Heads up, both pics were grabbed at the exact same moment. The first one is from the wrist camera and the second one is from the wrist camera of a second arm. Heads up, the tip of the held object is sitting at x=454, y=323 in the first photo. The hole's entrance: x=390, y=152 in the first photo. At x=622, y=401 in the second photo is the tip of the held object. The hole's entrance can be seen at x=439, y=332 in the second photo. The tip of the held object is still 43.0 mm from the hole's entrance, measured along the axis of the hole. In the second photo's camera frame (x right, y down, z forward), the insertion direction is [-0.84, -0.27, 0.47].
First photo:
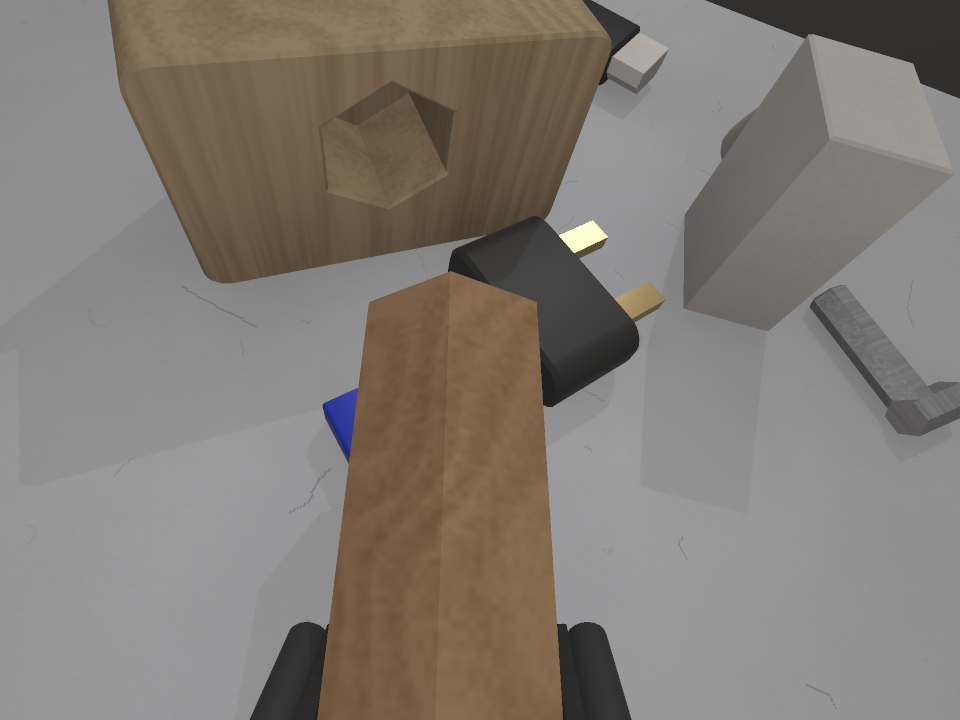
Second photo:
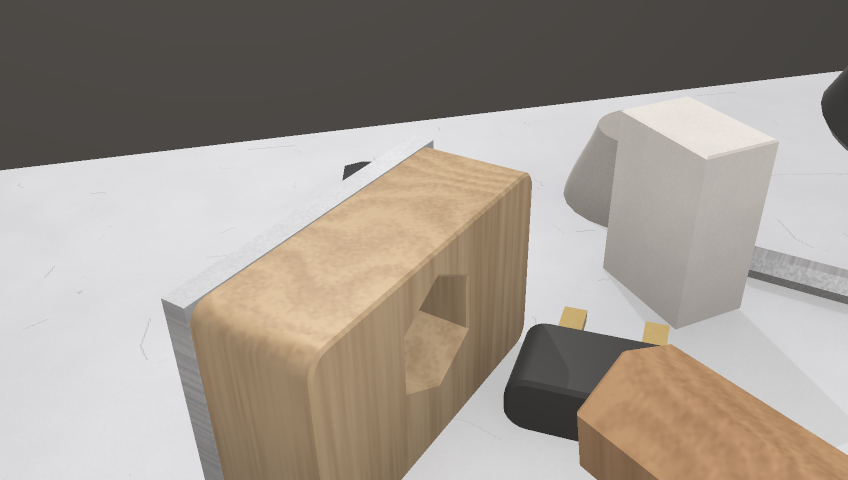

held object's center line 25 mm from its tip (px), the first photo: x=450, y=473
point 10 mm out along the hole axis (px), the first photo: x=405, y=188
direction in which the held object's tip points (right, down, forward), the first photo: [0.00, -0.87, 0.49]
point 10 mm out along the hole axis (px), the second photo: x=478, y=347
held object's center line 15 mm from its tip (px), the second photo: x=685, y=448
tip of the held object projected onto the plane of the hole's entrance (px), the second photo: x=433, y=329
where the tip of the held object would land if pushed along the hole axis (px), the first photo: x=380, y=144
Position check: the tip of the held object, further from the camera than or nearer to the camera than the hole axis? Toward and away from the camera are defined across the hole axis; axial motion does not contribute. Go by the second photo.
nearer
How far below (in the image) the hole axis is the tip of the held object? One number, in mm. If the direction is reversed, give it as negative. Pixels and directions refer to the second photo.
0
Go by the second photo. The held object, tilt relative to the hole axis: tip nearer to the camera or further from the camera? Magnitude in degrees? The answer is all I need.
further, 16°
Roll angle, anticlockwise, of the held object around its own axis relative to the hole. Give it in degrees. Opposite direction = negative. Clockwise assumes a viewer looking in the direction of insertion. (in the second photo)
9
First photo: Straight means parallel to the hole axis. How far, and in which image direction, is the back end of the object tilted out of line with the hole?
20° to the left
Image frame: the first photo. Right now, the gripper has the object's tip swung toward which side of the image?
Right
